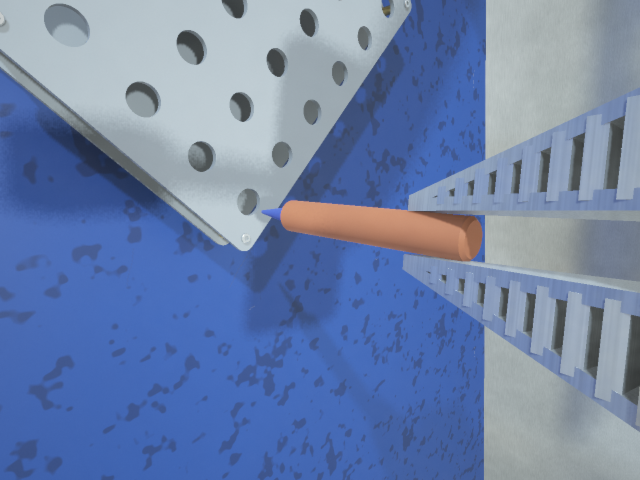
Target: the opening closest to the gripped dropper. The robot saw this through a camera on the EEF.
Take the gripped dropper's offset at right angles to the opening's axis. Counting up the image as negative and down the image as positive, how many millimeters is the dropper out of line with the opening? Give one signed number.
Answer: +3.4 mm

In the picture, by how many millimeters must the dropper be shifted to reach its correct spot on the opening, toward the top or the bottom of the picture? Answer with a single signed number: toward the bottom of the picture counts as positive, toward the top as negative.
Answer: -3.4 mm

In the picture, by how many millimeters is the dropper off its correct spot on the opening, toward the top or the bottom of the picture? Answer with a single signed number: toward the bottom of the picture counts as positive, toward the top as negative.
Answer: +3.4 mm

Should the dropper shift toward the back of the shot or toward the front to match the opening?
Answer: Toward the back
